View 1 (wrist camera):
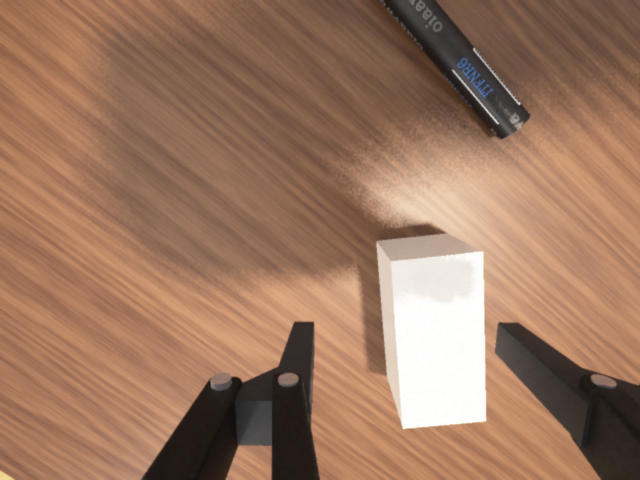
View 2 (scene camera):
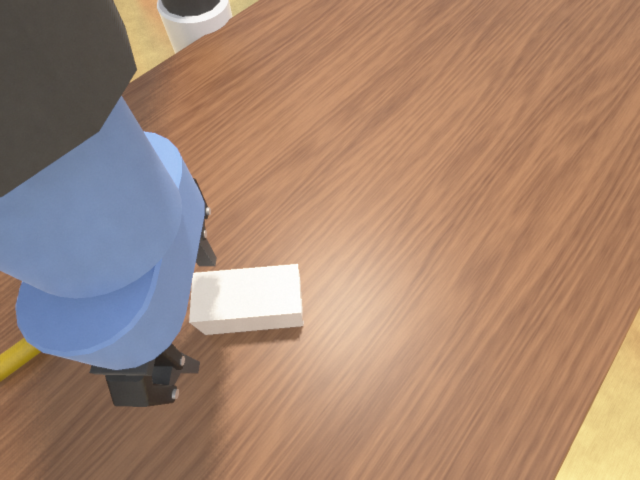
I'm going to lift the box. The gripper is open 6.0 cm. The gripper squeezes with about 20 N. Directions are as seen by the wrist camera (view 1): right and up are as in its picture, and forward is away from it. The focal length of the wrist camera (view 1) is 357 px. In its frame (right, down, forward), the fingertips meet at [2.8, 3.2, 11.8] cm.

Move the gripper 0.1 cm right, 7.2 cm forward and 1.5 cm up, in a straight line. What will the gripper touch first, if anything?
The box

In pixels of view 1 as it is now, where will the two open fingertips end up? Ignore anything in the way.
[317, 272] and [430, 272]

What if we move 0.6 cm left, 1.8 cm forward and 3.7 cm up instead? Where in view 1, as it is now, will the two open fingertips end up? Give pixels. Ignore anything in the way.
[300, 227] and [458, 228]

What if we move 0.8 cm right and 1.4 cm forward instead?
[337, 326] and [499, 327]

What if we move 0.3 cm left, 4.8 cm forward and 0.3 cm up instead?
[310, 303] and [439, 303]

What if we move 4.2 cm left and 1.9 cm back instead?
[162, 355] and [378, 356]

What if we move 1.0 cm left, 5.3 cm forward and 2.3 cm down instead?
[295, 354] and [420, 355]

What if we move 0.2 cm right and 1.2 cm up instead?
[321, 301] and [503, 301]

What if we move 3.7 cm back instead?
[311, 381] and [575, 382]
